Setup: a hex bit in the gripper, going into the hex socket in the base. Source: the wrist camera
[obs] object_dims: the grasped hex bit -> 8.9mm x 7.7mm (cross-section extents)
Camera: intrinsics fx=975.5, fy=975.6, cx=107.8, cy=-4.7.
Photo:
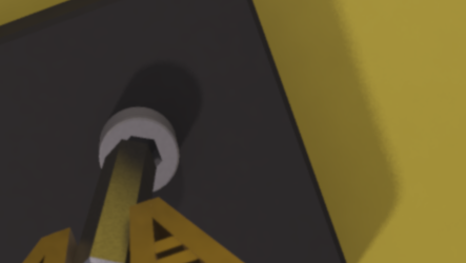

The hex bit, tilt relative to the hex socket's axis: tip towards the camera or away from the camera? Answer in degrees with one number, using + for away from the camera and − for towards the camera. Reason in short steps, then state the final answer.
Tip at (131,161)
30 mm back along its center line: (113,239)
If it were straight, that would be at (135,232)
The difference has a component of 6.2 px away from the camera
At about 6.75 px/mm, that's 6.2 / 6.75 = 0.9 mm
Its back end leans asin(0.9 / 30) = 2° that way, so its tip points towards the camera
=> -2
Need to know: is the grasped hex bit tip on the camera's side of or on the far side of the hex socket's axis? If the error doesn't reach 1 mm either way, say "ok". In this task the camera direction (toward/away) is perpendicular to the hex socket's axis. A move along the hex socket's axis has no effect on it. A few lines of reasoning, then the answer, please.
Tip at (131,161), hex socket at (139,156)
Gap along the axis ≈ 26.6 mm
Pushed straight in, it lands at (128,116)
Its miss has a component of 40.7 px towards the camera
Scale that way ≈ 4.87 px/mm
Offset = 40.7 / 4.87 = 8.4 mm
=> Camera's side
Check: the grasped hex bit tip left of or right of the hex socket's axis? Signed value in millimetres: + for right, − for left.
-1.6
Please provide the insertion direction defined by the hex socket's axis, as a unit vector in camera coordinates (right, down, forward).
[0.00, -0.16, 0.99]
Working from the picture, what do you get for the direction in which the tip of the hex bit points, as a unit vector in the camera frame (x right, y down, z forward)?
[0.11, -0.20, 0.97]
